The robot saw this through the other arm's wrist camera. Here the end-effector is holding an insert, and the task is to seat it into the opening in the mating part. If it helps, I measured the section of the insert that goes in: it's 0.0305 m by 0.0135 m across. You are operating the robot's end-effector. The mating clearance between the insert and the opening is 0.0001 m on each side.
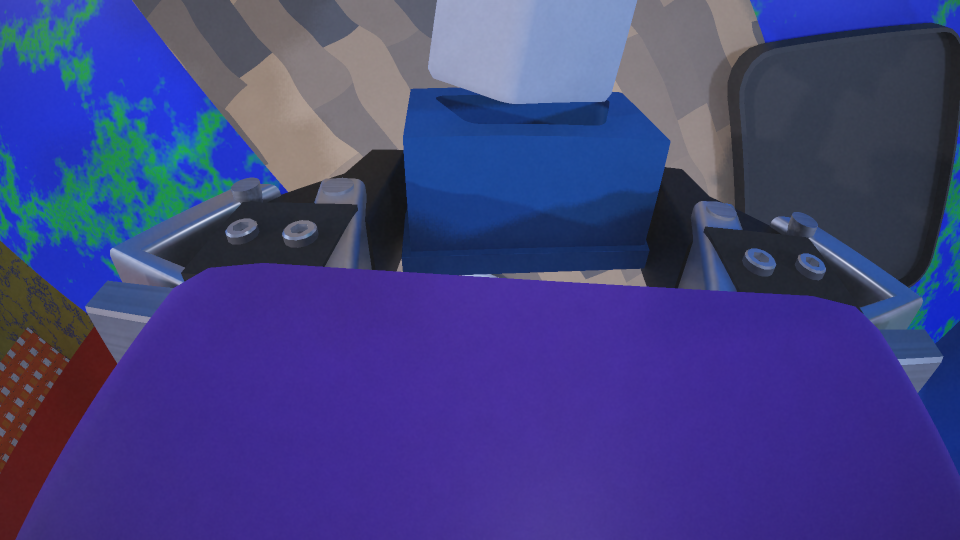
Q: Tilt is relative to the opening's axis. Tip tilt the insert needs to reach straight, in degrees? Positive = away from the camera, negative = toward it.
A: +2°
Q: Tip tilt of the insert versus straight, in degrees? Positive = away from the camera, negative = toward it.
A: -2°
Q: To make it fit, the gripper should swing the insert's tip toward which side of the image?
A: Right
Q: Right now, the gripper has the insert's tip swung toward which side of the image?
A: Left
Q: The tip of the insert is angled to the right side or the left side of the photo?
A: It is angled to the left side.
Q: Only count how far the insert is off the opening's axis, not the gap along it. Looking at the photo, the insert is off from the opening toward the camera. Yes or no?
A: Yes
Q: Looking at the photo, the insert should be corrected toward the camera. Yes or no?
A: No
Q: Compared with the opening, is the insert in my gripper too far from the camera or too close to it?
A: It's too close to the camera.
